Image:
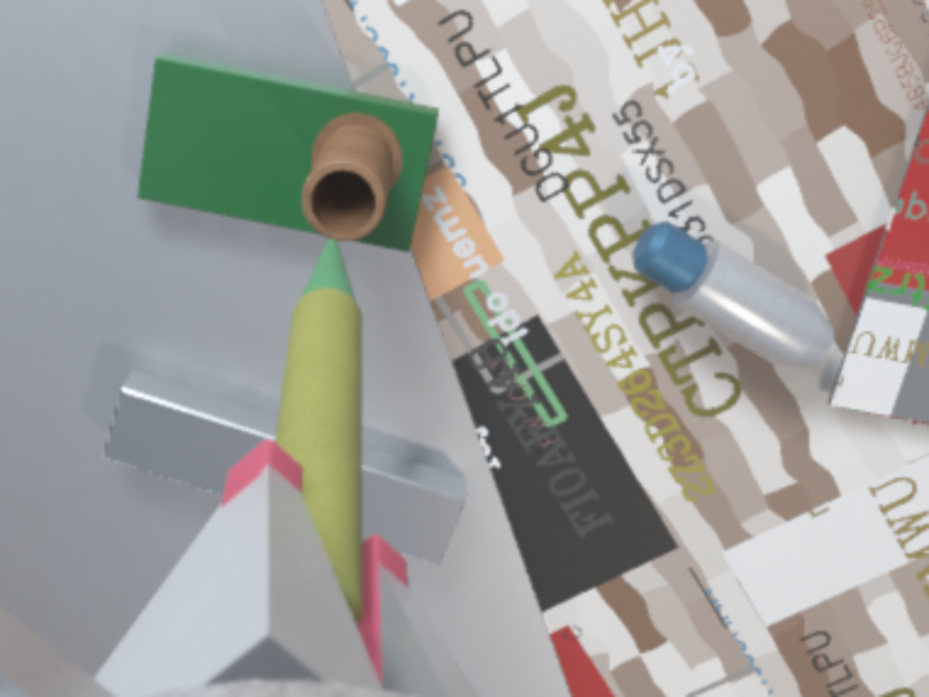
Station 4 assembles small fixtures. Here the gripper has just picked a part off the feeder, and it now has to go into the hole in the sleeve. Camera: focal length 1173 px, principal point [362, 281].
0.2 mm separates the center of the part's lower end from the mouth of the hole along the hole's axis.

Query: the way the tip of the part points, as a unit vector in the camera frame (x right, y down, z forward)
[0.00, -0.37, 0.93]

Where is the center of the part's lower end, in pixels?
[332, 244]

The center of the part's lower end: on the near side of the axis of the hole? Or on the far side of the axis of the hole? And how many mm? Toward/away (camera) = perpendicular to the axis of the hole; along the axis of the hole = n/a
9 mm to the far side

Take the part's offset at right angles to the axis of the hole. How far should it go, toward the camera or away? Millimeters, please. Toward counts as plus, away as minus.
+9 mm

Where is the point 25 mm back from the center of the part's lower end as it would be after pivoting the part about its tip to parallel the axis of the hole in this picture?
[319, 284]

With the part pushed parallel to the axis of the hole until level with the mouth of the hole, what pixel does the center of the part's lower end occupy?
[332, 243]

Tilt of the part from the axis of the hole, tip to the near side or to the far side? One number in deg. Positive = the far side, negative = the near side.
-2.1

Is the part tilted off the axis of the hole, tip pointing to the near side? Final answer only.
yes

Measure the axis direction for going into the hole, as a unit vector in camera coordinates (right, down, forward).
[0.07, -0.32, 0.95]

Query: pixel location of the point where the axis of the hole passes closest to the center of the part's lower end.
[343, 202]

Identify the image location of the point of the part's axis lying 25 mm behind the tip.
[329, 292]

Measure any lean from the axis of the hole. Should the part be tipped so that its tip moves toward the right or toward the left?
Its tip should move toward the right.

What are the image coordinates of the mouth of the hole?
[343, 201]
